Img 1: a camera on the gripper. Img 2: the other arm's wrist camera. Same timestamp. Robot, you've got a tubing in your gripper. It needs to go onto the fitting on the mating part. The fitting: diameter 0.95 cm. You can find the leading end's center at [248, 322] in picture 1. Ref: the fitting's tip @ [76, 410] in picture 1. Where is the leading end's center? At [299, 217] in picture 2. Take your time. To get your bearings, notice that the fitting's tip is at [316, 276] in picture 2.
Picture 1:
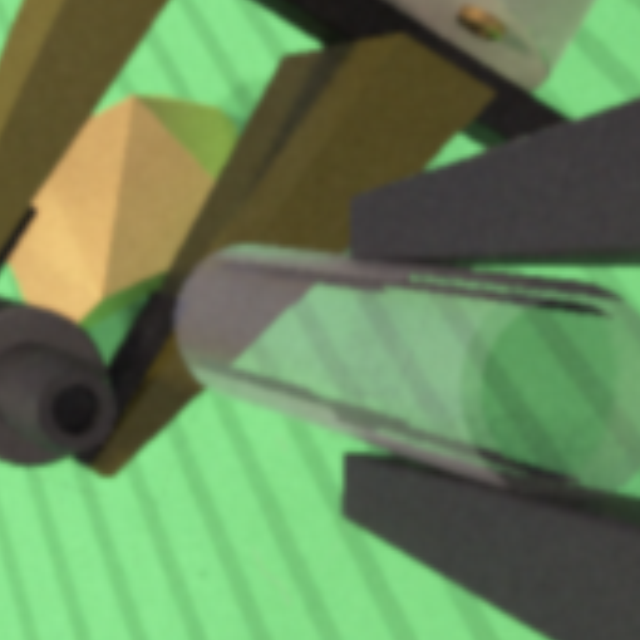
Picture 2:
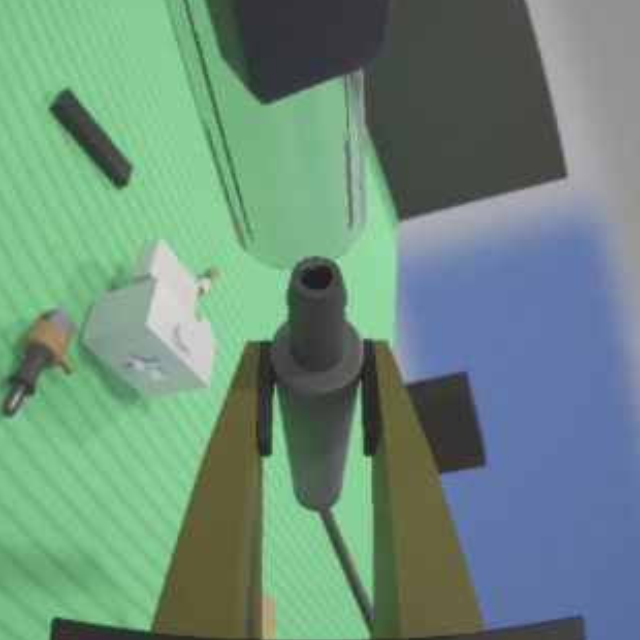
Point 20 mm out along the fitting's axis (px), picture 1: [129, 436]
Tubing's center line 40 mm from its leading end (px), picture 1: [515, 379]
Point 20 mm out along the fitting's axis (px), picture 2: [315, 177]
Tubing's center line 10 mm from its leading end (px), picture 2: [286, 136]
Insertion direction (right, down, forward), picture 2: [0.01, 0.56, 0.83]
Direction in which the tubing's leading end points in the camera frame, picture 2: [0.09, 0.54, 0.84]
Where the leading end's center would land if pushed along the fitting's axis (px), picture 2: [305, 353]
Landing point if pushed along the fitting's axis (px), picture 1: [159, 304]

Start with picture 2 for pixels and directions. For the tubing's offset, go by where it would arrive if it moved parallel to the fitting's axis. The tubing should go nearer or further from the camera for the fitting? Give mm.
Further, 12 mm.

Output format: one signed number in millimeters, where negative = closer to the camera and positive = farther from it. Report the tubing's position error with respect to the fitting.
-12

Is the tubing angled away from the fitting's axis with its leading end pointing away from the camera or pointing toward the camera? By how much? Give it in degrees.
Away, 1°

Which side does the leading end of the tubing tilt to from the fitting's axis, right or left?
Right

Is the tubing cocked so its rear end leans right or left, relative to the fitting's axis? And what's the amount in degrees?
Left, 4°

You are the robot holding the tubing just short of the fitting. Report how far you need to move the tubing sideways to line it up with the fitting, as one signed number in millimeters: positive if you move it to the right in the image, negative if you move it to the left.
+2 mm

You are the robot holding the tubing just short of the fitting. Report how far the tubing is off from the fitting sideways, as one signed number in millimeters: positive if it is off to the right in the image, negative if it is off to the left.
-2 mm
